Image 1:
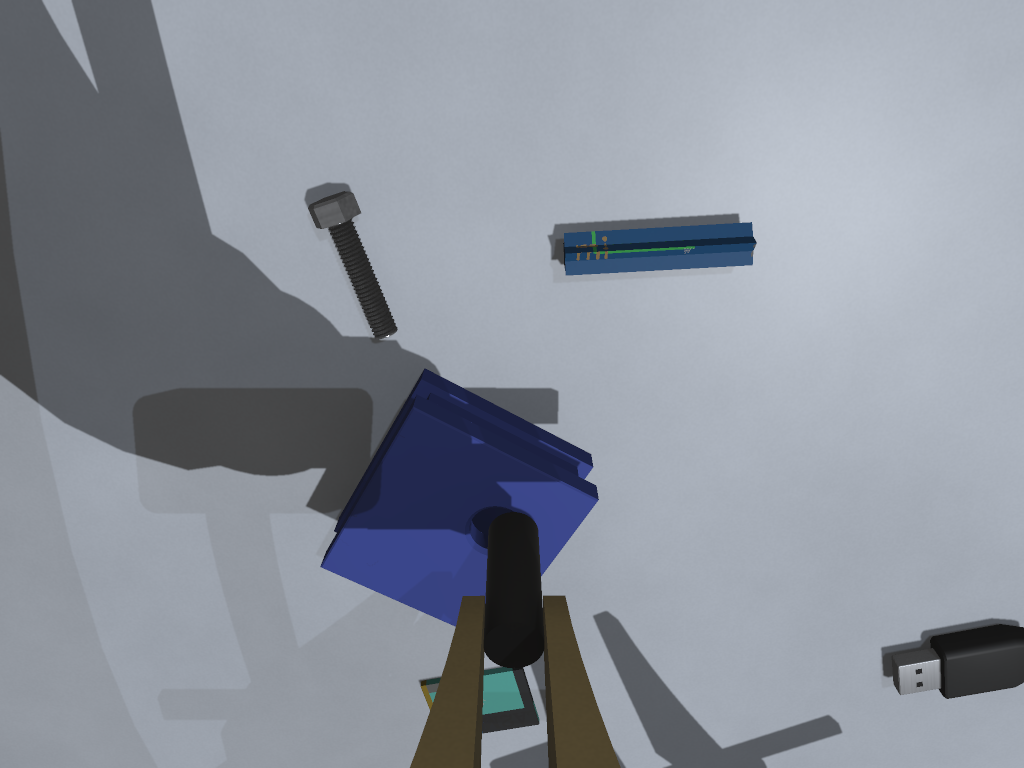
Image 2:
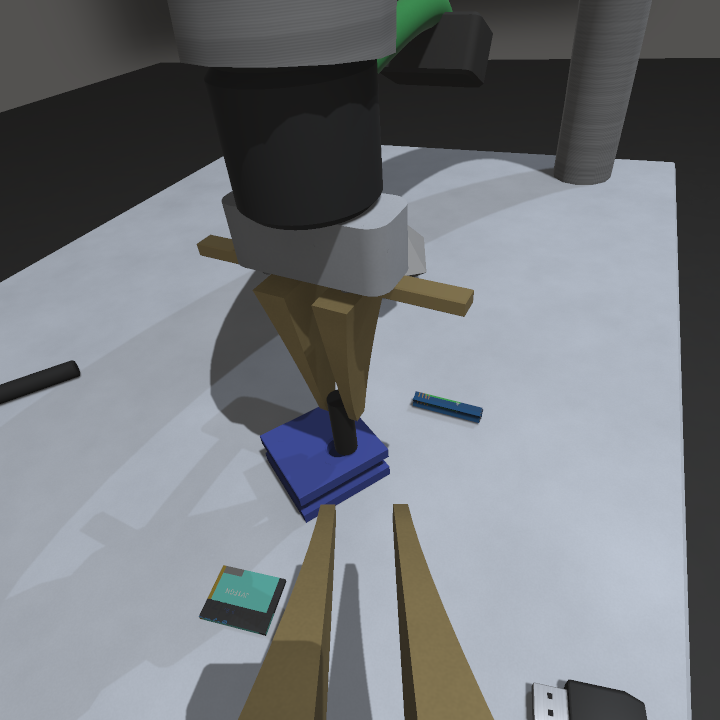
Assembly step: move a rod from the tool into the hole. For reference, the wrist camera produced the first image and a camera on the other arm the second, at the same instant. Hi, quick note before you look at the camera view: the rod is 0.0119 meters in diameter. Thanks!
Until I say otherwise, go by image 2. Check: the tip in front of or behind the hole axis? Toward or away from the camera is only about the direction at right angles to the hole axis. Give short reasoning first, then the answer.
Image 2: tip at (346, 446), hole at (338, 446)
Image 1: tip at (513, 532), hole at (495, 531)
Let g be the gap along the axis, d the offset away from image 2's camera, and s the offset to the right in image 2
s ≈ 3.9 mm
In image 2 it looks -0.6 mm out along the axis: 0.64 g + 0.76 d - 0.01 s = -0.6
In image 1 it looks 0.0 mm out along the axis: 0.59 g - 0.61 d - 0.52 s = 0.0
Solving: g = 1.4 mm, d = -1.9 mm
Answer: in front
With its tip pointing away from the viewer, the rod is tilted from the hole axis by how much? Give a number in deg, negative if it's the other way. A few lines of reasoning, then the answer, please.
If it were straight, the rod would be seen about 40° from end-on
It's seen about 39° from end-on
Its back end leans 40 - 39 = 1° toward the viewer, so its tip points away from the viewer
Answer: 1
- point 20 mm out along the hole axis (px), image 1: (492, 588)
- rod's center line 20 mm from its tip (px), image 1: (513, 590)
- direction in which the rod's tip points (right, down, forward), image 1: [0.00, -0.43, 0.90]
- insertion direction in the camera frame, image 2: [0.08, 0.75, 0.65]
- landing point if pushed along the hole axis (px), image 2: (346, 447)
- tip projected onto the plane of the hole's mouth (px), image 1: (513, 529)
